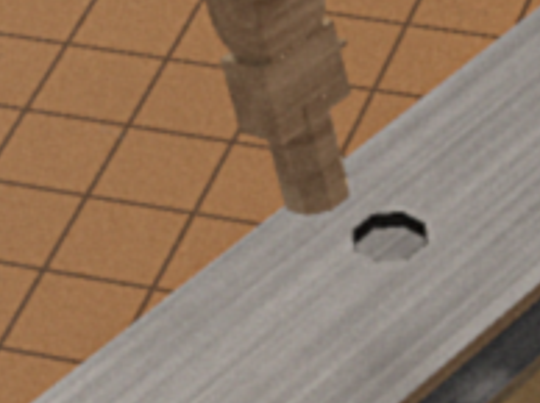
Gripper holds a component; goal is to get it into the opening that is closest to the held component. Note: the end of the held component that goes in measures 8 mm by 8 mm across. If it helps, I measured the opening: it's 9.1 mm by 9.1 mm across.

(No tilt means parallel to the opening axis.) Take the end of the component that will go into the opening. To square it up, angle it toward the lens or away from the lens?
Away from the lens

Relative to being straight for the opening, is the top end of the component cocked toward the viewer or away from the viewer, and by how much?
Away from the viewer, 9.8°

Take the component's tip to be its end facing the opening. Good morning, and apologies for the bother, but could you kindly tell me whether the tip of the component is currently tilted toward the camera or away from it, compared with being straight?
Toward

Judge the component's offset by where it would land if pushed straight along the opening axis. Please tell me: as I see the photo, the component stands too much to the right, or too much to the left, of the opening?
Too much to the left

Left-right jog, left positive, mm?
-8.6 mm

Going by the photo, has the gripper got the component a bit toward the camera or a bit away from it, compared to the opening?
A bit toward the camera, 8.5 mm.

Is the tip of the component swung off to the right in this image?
Yes.
